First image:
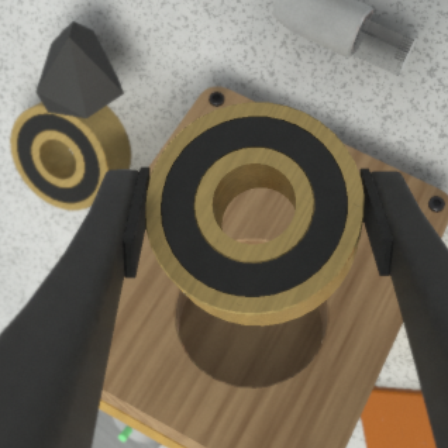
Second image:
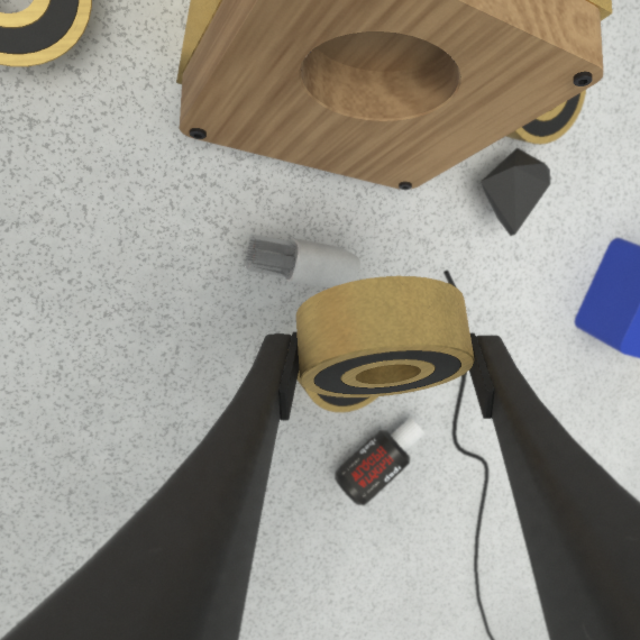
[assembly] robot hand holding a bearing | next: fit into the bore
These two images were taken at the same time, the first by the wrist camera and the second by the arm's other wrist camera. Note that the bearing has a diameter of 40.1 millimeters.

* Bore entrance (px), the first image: (252, 309)
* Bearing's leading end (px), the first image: (260, 224)
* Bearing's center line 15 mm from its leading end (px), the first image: (254, 204)
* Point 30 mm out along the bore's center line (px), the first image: (256, 267)
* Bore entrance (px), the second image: (380, 81)
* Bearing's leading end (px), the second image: (381, 312)
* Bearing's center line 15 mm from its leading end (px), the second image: (388, 372)
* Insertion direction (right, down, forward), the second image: [-0.01, -0.98, 0.17]
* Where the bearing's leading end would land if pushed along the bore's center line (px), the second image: (382, 74)
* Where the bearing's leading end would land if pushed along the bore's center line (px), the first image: (251, 322)

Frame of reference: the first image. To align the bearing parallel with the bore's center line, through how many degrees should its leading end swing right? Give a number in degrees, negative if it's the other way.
-5

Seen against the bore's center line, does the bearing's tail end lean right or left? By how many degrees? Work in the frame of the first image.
Left, 5°

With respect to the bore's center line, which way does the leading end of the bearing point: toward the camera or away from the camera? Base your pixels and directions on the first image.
Away

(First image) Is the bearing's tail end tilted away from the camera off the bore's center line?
No

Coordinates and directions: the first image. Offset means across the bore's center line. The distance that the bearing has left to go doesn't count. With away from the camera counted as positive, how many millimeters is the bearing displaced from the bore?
-3 mm

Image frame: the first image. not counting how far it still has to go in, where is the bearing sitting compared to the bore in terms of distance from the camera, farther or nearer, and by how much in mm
nearer, 3 mm

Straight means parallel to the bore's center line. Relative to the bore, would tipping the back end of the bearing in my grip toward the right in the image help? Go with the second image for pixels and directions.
No

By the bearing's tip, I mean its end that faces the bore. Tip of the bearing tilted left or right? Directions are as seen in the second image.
Left

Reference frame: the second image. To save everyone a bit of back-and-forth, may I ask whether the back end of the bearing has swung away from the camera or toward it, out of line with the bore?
Toward

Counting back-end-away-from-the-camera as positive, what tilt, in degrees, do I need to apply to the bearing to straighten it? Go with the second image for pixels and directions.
11 degrees

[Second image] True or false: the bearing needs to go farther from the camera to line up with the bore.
True

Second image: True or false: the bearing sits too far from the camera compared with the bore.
False
